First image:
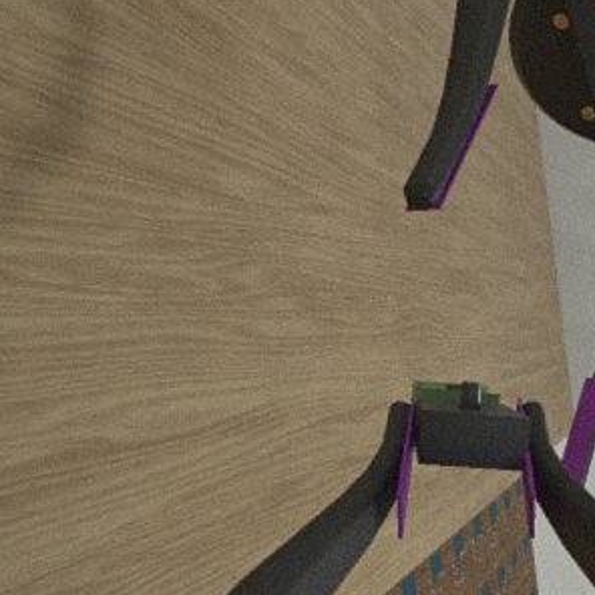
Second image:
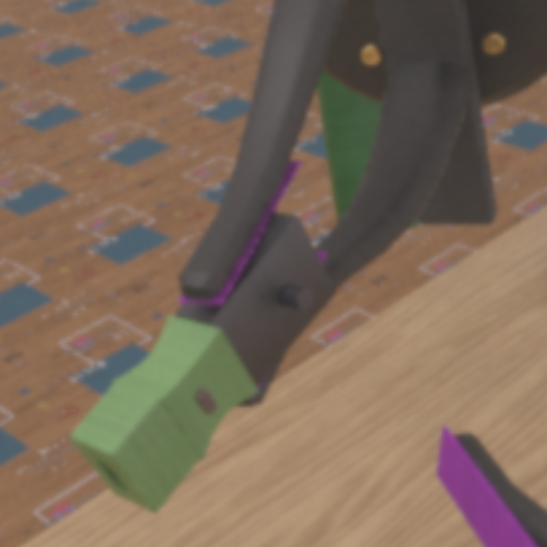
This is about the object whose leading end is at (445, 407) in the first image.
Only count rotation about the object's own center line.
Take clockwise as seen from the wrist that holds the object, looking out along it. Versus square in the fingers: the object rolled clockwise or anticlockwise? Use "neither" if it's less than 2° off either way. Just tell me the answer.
clockwise

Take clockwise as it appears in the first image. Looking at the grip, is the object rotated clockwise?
yes
